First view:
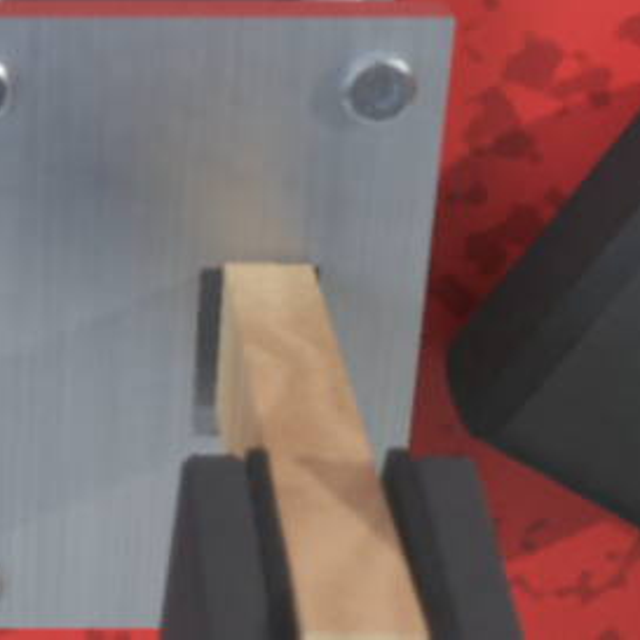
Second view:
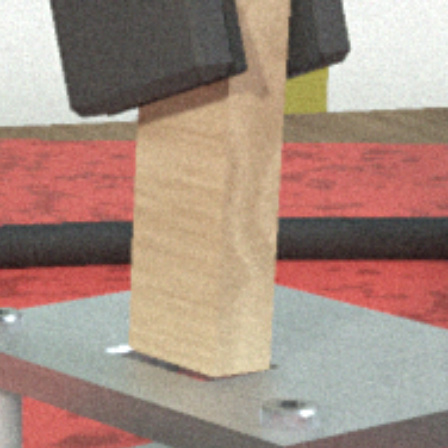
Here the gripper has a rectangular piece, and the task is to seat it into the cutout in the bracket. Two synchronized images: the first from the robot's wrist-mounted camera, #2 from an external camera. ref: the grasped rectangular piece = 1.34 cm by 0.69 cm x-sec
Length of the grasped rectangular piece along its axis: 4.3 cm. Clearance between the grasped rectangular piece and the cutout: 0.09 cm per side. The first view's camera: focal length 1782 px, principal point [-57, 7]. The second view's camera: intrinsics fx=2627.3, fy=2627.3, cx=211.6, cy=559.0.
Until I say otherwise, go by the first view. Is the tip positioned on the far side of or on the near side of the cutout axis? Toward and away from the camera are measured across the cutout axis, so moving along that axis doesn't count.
near side
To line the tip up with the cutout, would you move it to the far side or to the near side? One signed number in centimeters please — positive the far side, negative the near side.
0.14
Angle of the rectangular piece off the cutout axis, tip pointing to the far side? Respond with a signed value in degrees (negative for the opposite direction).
1
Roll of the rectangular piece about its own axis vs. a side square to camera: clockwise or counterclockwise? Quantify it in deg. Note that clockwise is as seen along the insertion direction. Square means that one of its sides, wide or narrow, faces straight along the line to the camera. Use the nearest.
clockwise, 15 degrees
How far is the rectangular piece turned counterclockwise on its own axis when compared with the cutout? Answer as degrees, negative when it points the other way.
0
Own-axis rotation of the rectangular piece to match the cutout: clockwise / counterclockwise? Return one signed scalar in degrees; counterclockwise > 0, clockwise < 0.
0
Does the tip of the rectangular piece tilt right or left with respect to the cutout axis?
right
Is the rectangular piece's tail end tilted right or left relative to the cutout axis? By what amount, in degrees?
left, 2 degrees
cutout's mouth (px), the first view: [253, 352]
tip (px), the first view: [262, 337]
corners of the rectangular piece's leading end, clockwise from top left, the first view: [224, 263], [311, 265], [300, 409], [215, 407]
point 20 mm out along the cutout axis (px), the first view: [299, 505]
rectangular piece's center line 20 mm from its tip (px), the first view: [298, 485]
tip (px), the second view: [198, 358]
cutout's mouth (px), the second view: [192, 358]
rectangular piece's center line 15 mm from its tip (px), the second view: [205, 206]
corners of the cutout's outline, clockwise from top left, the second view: [109, 350], [178, 337], [276, 366], [206, 380]
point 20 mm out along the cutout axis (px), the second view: [192, 155]
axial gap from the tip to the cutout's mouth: 0.04 cm
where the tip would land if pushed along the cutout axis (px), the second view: [198, 362]
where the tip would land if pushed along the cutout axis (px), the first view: [262, 335]
